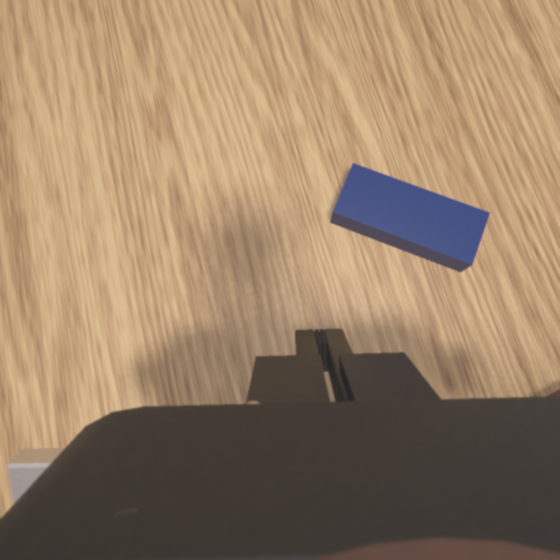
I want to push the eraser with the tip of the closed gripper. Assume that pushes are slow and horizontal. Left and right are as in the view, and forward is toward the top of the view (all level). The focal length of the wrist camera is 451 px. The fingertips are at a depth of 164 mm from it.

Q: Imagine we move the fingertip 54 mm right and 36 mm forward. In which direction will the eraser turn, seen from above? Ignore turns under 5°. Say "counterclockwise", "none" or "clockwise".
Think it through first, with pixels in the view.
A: The push goes from [319, 342] to [461, 247].
In the view, it goes mostly right.
The center of mass is at [406, 217].
The push's line passes below the center of mass.
Pushing right, below the center of mass, turns it counterclockwise.
Answer: counterclockwise

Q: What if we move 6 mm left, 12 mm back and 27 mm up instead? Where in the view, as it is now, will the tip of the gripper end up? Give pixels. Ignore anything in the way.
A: [304, 374]
